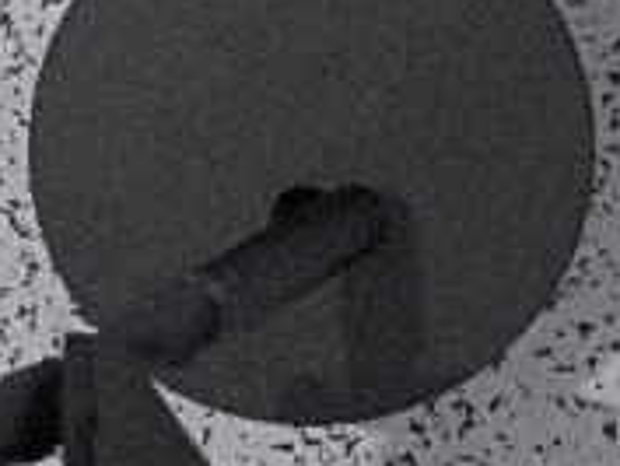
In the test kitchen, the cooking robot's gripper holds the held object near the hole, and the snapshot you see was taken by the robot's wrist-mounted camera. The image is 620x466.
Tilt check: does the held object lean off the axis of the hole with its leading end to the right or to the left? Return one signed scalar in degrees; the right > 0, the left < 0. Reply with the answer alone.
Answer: 25

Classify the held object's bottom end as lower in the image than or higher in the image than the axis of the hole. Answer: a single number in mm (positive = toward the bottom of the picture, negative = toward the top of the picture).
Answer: -1.5

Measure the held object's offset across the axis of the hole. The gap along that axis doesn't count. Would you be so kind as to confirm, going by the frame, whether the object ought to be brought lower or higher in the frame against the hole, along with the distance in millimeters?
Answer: Lower, 1.5 mm

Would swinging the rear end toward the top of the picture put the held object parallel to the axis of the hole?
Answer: yes

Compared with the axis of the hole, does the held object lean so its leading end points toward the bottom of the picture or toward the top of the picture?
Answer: up

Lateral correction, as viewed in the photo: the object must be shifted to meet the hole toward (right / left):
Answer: Left

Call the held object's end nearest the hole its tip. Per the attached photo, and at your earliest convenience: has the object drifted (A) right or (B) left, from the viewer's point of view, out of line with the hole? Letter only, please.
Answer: A

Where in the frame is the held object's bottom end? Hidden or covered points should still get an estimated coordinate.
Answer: x=360, y=216

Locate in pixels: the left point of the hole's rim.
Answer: x=268, y=218

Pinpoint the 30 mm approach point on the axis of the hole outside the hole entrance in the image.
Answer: x=277, y=267

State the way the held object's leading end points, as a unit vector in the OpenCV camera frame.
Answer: [0.67, -0.32, 0.67]

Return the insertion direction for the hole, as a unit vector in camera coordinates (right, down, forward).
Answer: [0.30, -0.20, 0.93]

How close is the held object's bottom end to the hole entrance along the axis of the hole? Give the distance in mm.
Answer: Hard to tell from nearly end-on: probably 0 to 9 mm. A look from the side would help.

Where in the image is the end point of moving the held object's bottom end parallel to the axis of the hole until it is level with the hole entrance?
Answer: x=362, y=212

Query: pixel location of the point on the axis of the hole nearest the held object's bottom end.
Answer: x=302, y=224

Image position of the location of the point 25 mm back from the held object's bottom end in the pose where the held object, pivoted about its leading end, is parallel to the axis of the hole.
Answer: x=345, y=255
